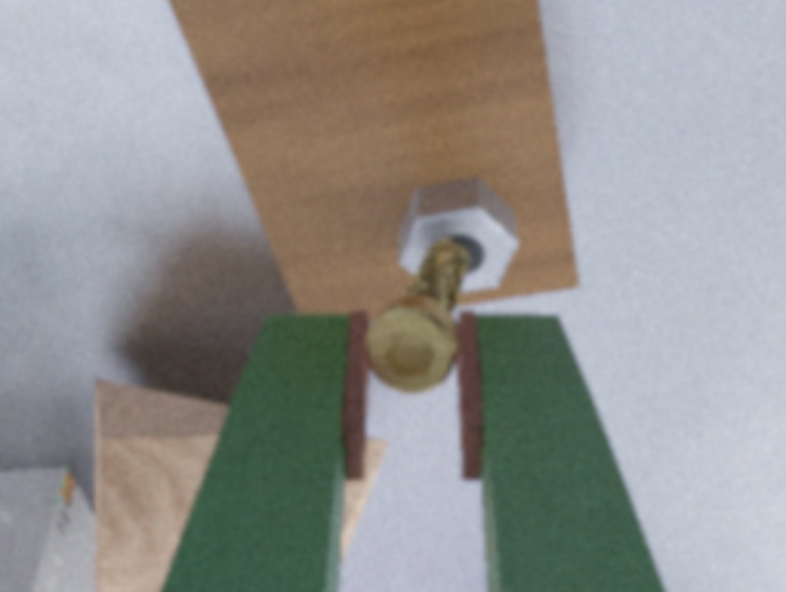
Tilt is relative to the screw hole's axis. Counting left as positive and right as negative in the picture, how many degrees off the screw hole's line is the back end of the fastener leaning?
7°
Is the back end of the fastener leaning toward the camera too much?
Yes
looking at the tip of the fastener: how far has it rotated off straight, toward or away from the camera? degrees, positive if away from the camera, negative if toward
+26°
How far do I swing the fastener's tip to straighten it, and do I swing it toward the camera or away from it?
26°, toward the camera
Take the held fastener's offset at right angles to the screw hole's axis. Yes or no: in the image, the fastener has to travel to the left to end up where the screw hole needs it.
No
